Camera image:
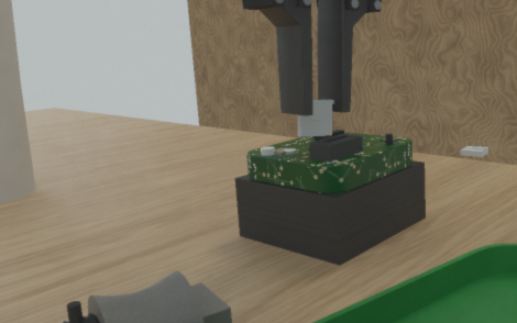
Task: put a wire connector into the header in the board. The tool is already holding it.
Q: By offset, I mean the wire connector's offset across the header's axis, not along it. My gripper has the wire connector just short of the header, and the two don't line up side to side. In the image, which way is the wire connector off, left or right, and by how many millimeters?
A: Left, 10.5 mm
